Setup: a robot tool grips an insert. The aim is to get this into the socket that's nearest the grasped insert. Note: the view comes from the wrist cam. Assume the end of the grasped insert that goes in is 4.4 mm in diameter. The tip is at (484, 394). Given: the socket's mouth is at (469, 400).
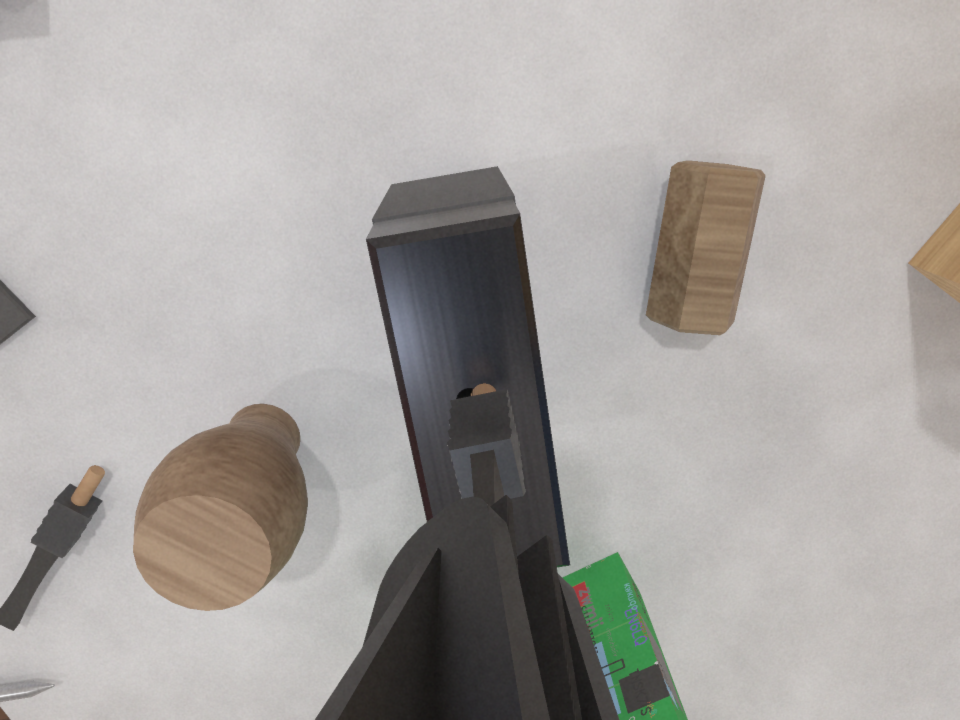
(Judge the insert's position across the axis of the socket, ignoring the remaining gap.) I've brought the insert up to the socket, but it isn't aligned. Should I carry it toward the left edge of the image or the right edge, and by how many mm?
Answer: The left edge, 3 mm

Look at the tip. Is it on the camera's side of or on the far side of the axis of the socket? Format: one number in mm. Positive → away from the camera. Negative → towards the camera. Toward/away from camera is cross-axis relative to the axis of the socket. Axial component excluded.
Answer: -2

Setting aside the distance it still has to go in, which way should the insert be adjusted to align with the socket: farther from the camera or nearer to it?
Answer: Farther

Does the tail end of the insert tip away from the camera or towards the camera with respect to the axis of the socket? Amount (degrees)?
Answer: Away, 1 degree

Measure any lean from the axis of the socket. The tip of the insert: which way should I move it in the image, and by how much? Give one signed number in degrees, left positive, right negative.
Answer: 2°

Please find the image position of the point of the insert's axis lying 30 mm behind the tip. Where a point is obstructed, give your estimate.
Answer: (487, 483)

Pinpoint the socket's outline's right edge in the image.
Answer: (482, 398)

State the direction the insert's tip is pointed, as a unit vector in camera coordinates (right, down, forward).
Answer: [-0.01, -0.36, 0.93]

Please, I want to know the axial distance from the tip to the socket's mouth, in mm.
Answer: 2 mm

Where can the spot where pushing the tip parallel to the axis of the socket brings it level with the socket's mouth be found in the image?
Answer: (483, 390)

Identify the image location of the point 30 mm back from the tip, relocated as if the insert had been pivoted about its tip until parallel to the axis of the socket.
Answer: (494, 480)
